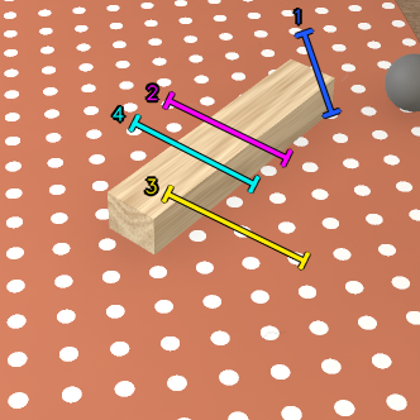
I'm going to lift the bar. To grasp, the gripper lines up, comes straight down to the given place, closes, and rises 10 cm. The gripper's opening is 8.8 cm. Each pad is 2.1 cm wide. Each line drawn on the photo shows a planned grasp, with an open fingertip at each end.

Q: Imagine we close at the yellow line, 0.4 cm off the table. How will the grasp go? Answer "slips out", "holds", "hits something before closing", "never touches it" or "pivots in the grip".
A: hits something before closing
